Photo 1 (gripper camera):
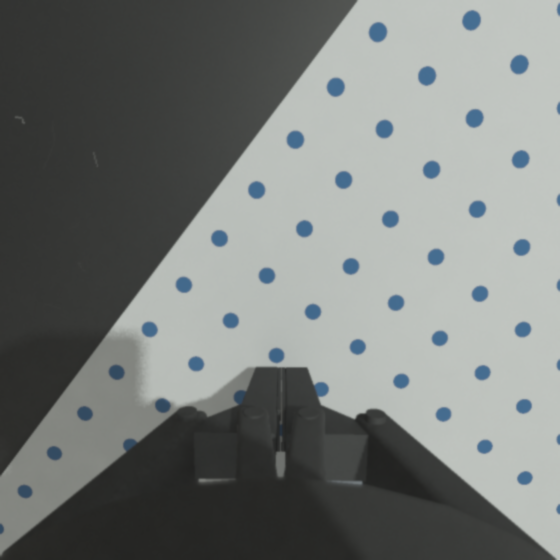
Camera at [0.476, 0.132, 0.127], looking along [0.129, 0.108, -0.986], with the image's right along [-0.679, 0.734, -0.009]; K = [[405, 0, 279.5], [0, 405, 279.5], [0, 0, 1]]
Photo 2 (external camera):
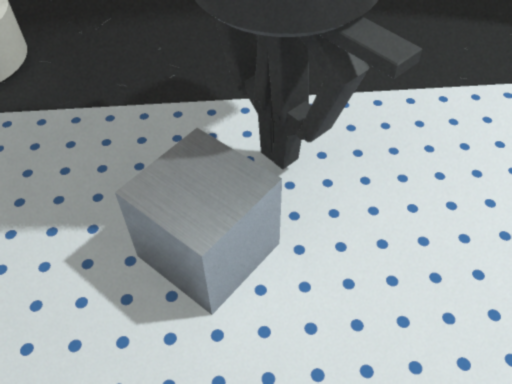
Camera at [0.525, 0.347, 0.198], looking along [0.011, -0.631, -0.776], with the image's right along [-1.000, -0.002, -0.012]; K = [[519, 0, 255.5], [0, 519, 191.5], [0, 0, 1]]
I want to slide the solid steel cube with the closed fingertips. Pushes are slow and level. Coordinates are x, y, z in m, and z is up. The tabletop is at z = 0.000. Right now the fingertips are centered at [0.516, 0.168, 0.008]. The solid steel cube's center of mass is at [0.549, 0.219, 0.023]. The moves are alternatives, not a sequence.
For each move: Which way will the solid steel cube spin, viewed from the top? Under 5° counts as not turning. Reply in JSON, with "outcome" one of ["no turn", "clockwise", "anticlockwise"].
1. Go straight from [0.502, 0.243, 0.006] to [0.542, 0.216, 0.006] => {"outcome": "anticlockwise"}
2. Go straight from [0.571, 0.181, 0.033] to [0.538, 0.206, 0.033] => {"outcome": "clockwise"}
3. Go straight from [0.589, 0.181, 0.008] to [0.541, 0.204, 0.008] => {"outcome": "clockwise"}
